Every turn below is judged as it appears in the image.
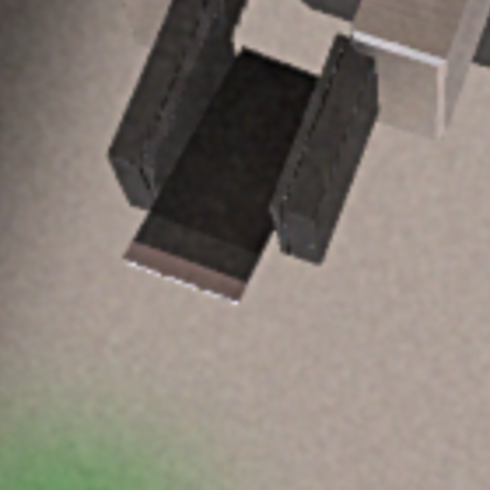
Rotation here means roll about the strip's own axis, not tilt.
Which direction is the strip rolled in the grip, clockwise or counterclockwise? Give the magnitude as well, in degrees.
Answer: Clockwise, 5°
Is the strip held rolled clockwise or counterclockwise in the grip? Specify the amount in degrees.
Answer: Clockwise, 5°
